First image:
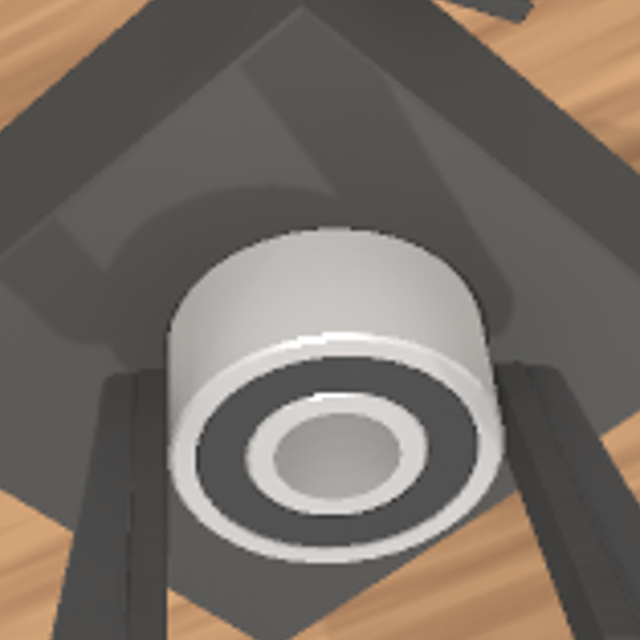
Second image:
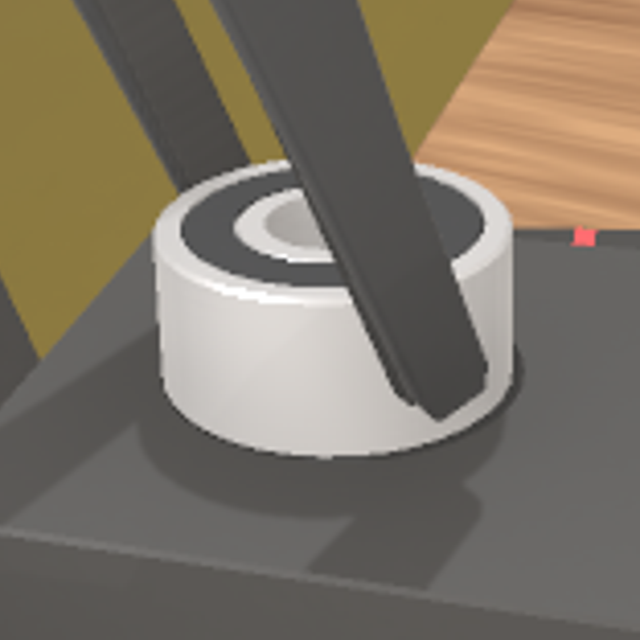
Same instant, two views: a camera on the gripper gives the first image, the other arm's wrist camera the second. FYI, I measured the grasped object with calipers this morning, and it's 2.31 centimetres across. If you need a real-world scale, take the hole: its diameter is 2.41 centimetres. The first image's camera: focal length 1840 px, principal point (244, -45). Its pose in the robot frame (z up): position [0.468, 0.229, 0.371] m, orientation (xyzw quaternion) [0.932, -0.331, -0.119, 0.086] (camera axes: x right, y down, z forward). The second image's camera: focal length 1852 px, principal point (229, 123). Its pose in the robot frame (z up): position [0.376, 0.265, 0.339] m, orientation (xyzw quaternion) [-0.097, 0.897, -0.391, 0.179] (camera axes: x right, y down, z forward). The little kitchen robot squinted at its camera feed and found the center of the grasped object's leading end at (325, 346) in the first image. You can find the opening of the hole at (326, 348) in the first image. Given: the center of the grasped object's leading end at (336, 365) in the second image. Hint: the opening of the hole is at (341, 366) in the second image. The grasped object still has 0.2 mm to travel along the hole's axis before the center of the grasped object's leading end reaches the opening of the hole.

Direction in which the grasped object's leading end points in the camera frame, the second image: [0.05, 0.93, 0.35]
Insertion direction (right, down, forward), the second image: [0.05, 0.93, 0.36]

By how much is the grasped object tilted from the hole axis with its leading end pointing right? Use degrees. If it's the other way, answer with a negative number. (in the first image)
0
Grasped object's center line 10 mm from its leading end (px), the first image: (336, 451)
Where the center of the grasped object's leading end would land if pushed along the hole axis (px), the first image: (325, 344)
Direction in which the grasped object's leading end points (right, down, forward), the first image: [-0.04, -0.55, 0.83]
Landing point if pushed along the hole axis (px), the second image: (336, 368)
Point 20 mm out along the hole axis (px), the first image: (348, 572)
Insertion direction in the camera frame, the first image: [-0.03, -0.55, 0.83]
